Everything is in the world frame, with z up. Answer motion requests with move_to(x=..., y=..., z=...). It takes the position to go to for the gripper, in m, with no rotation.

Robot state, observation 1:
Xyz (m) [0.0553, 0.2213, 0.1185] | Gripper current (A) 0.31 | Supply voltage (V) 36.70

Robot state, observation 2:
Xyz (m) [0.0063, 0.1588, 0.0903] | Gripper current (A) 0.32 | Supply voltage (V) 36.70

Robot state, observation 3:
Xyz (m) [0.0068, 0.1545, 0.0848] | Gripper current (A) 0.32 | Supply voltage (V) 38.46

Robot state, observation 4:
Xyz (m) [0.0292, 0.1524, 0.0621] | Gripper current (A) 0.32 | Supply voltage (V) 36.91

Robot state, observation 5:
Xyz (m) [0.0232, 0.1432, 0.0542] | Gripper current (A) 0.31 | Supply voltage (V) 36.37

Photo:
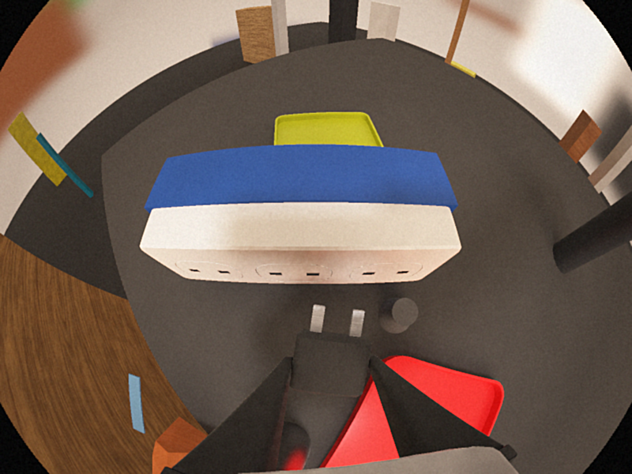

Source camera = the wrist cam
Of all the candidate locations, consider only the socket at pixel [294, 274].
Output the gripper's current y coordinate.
0.1432 m

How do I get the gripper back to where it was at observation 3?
move_to(x=0.0068, y=0.1545, z=0.0848)
